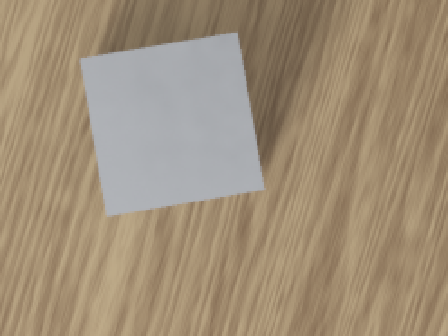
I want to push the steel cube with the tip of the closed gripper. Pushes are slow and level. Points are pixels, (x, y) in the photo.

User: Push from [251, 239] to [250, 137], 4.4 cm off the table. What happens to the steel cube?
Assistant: It slides, and turns counterclockwise by about 40° (seen from above).
